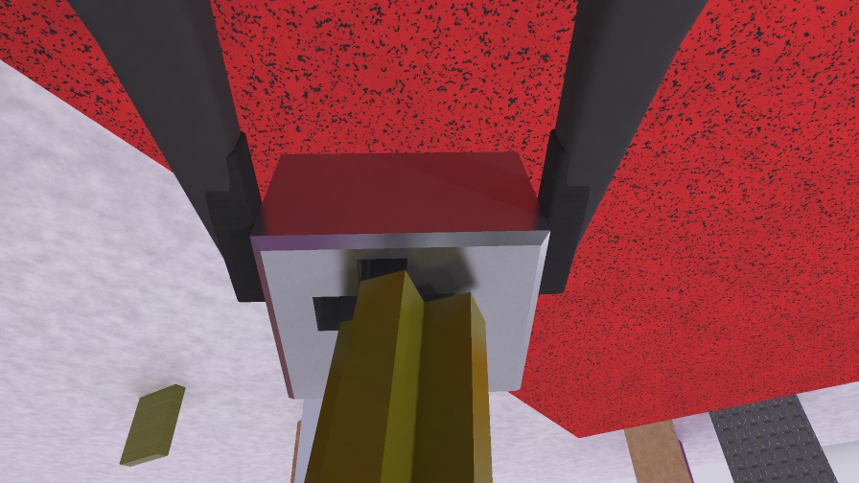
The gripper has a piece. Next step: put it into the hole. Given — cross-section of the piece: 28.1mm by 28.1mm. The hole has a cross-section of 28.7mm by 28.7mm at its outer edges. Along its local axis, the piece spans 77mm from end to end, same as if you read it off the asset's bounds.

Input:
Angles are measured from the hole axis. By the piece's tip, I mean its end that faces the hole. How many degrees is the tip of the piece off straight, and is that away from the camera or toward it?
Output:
5°, toward the camera

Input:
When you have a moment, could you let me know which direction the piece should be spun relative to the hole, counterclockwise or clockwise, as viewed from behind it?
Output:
Clockwise

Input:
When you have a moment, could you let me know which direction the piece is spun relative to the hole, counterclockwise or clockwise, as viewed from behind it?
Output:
Counterclockwise

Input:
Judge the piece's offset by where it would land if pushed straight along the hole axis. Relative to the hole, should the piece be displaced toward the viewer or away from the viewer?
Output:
Away from the viewer

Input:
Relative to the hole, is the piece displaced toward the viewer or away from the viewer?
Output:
Toward the viewer

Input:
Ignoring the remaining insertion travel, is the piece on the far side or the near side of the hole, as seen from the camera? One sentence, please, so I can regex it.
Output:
It is on the near side.

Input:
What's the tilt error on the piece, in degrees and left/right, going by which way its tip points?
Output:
6° right

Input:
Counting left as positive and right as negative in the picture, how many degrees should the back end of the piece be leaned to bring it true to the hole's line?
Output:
-6°

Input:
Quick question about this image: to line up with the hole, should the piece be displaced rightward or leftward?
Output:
It should be displaced leftward.

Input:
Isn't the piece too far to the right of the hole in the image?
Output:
Yes

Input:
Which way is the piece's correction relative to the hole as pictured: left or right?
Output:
Left
